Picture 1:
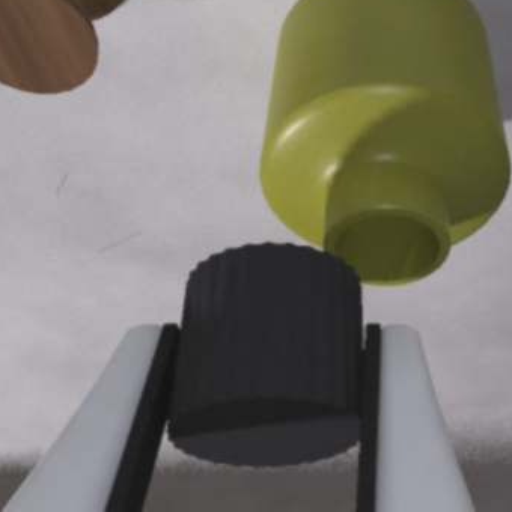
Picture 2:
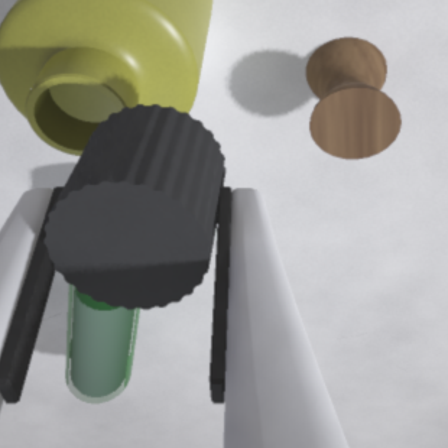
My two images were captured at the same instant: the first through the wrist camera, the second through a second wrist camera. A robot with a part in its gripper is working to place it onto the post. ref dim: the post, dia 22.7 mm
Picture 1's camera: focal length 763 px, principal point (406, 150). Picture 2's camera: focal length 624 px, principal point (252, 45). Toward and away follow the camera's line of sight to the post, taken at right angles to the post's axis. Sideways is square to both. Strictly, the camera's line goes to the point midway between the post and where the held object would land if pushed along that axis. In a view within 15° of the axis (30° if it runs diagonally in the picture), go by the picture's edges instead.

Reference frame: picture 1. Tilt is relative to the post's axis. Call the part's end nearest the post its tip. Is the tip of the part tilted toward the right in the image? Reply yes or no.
no
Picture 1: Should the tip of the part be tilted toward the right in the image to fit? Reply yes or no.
yes
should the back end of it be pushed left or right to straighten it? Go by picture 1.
left
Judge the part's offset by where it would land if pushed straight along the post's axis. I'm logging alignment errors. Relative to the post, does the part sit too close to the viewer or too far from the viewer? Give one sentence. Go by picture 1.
It sits too close to the viewer.
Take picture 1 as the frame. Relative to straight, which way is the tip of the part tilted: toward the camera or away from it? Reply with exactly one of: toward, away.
toward
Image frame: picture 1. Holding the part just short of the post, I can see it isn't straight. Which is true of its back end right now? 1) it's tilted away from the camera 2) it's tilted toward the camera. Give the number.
1
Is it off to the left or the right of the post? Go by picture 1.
left
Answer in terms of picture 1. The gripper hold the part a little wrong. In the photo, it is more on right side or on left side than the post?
Left side
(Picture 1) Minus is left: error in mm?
-19 mm
